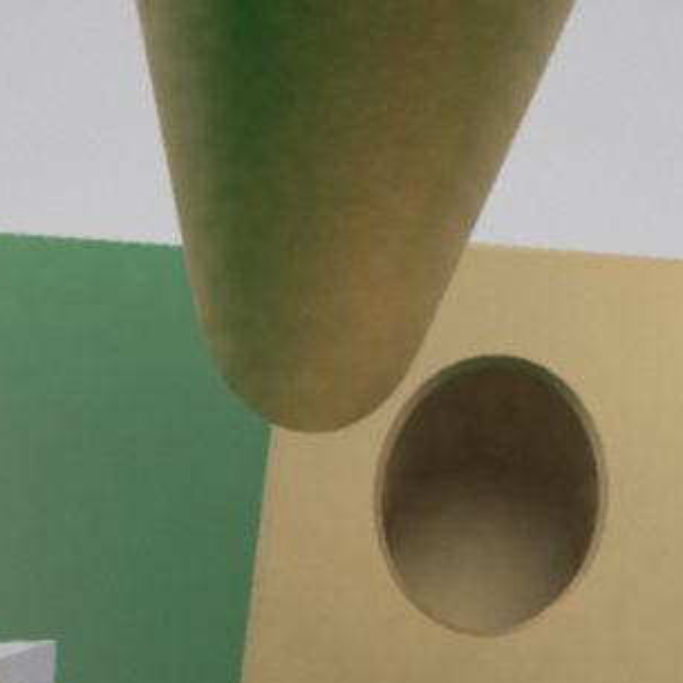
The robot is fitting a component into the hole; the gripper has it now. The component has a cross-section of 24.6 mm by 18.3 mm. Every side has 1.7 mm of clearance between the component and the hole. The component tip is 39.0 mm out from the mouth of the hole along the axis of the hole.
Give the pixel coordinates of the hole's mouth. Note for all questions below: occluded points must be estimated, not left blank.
[490, 493]
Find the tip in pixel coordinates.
[313, 270]
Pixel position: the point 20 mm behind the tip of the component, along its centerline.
[322, 183]
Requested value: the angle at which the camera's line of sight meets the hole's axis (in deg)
22
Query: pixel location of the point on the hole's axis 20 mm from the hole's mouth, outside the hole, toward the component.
[505, 406]
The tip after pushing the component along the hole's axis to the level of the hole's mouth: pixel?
[333, 472]
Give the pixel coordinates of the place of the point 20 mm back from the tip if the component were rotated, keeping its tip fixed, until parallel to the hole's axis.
[296, 103]
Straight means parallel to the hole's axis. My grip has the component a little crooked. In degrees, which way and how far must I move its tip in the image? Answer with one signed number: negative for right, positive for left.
-5°
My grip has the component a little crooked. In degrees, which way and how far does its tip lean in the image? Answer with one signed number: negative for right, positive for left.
5°
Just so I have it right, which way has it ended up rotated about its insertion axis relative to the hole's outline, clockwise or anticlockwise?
Anticlockwise
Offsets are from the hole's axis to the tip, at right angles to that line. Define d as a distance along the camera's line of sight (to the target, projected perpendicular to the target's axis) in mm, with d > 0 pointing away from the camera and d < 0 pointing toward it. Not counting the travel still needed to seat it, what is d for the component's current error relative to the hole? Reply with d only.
1.8
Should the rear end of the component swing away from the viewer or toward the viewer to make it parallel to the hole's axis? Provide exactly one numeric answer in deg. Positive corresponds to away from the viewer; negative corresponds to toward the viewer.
+14
